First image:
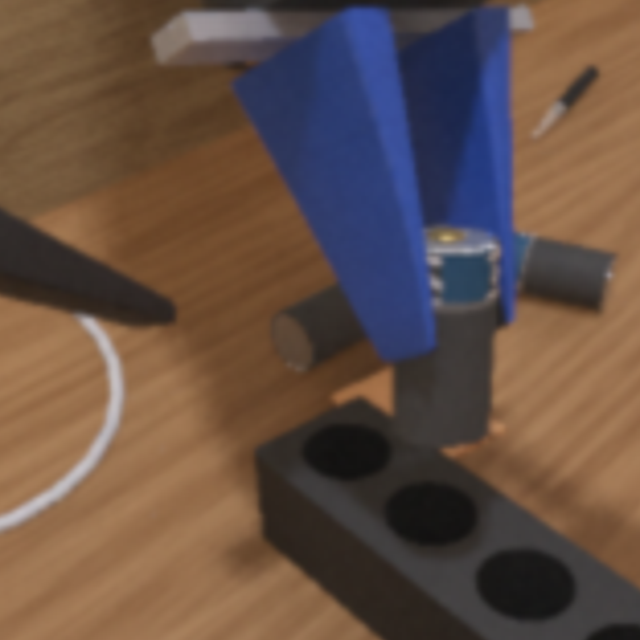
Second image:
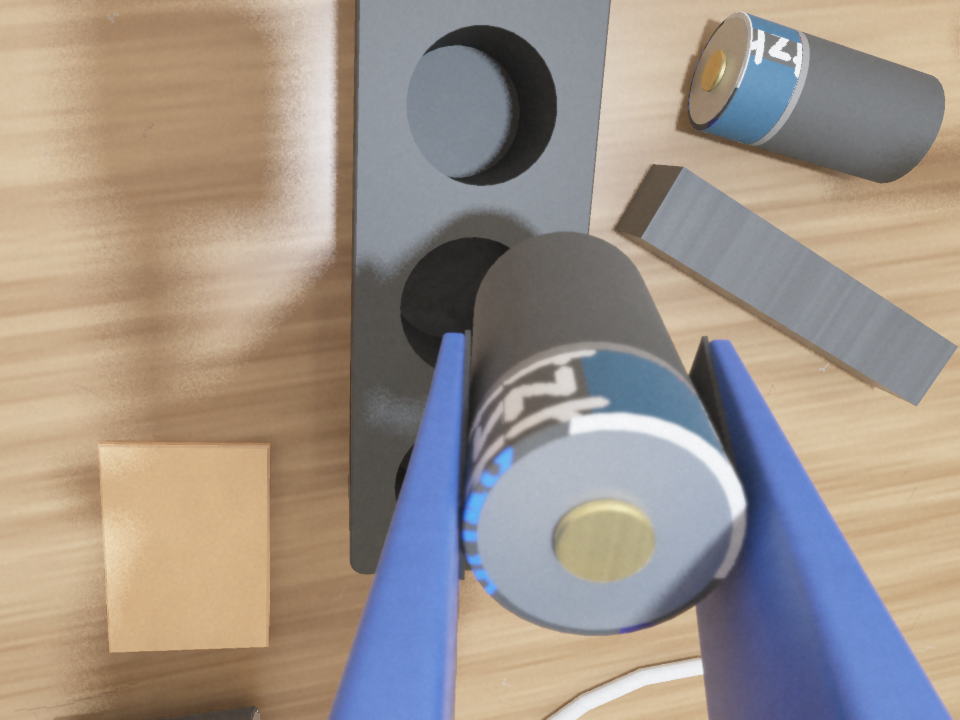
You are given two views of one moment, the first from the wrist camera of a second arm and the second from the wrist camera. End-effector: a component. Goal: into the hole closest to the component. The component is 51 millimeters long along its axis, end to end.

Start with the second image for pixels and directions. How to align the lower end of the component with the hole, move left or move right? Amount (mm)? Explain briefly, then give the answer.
Leading end at (561,314), hole at (471,309)
Gap along the axis ≈ 40.0 mm
Pushed straight in, it lands at (507,270)
Its miss has a component of 35.2 px right
Scale that way ≈ 4.95 px/mm
Offset = 35.2 / 4.95 = 7.1 mm
Answer: left, 7.1 mm
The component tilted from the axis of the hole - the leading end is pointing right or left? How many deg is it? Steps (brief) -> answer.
Leading end at (561,314)
50 mm back along its center line: (603,537)
If it were straight, that would be at (712,437)
The difference has a component of 94.2 px left
At about 10.58 px/mm, that's 94.2 / 10.58 = 8.9 mm
Its back end leans asin(8.9 / 50) = 10° that way, so its leading end points right
Answer: right, 10 deg
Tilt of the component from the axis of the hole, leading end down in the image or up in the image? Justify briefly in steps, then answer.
Leading end at (561,314)
50 mm back along its center line: (603,537)
If it were straight, that would be at (712,437)
The difference has a component of 101.6 px down in the image
At about 10.2 px/mm, that's 101.6 / 10.2 = 10.0 mm
Its back end leans asin(10.0 / 50) = 12° that way, so its leading end points up in the image
Answer: up
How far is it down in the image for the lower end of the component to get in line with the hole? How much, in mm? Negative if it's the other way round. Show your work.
Leading end at (561,314), hole at (471,309)
Gap along the axis ≈ 40.0 mm
Pushed straight in, it lands at (507,270)
Its miss has a component of 37.2 px up in the image
Scale that way ≈ 4.96 px/mm
Offset = 37.2 / 4.96 = 7.5 mm
Answer: +7.5
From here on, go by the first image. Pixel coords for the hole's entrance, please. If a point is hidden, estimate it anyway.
(431,513)
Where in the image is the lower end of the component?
(440,429)
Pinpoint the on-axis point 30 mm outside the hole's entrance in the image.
(436,434)
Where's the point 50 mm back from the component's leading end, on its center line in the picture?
(446,237)
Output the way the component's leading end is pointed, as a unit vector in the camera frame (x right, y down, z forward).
[-0.02, 0.88, 0.48]
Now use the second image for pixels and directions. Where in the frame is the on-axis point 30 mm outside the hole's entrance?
(500,347)
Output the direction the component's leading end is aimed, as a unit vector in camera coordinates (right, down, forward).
[0.01, -0.46, 0.89]
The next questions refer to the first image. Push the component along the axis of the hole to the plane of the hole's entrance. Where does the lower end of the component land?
(433,537)
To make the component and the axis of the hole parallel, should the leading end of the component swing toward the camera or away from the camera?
away
